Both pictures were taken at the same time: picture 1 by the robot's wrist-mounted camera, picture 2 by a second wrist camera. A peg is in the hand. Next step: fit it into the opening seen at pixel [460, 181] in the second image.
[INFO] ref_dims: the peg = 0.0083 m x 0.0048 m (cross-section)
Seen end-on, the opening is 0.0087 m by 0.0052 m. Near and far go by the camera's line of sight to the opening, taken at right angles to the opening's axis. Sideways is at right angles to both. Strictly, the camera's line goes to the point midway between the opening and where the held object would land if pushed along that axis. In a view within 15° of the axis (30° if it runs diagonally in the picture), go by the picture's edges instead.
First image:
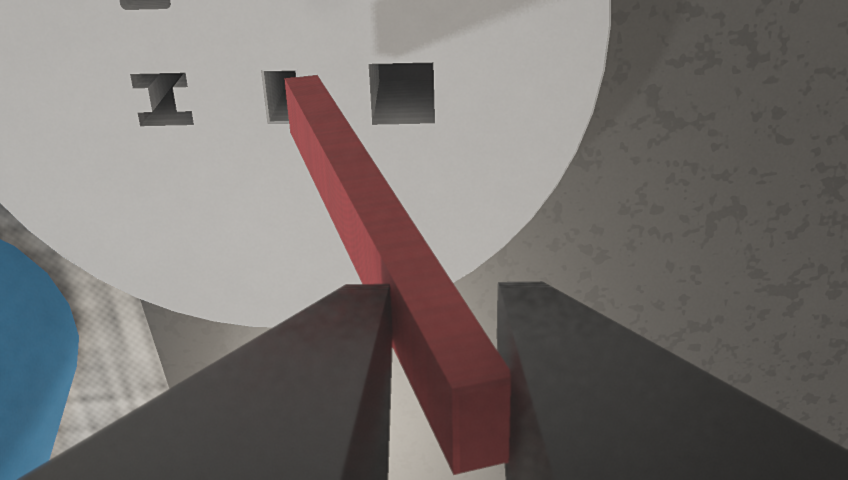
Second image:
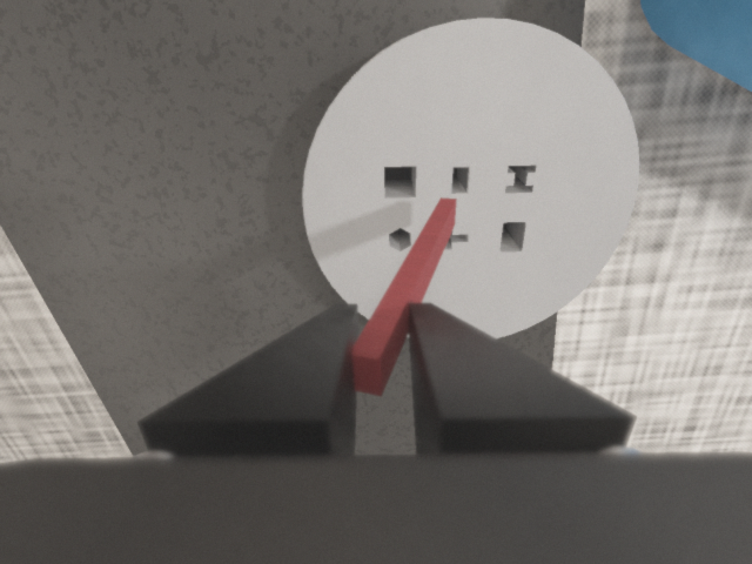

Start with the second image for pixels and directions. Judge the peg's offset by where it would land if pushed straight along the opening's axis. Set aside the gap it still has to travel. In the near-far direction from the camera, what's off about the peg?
It's too far from the camera.
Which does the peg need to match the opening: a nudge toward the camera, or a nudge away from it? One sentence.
It needs a nudge toward the camera.
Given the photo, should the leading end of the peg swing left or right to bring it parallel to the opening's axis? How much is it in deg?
Left, 16°
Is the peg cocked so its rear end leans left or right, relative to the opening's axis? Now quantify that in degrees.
Left, 16°
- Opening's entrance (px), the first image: (282, 97)
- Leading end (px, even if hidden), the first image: (303, 103)
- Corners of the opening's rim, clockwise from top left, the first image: (263, 71), (295, 71), (300, 121), (269, 122)
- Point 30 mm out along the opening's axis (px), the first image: (249, 173)
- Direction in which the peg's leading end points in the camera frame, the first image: [-0.29, -0.44, 0.85]
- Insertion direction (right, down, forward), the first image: [0.01, -0.48, 0.88]
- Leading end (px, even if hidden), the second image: (448, 210)
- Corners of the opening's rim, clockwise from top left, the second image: (453, 168), (469, 167), (467, 193), (451, 194)
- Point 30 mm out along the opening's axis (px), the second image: (478, 211)
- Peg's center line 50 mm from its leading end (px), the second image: (407, 291)
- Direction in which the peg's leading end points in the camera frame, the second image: [0.31, -0.47, 0.83]
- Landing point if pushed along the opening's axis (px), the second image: (441, 195)
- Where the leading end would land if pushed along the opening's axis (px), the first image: (315, 68)
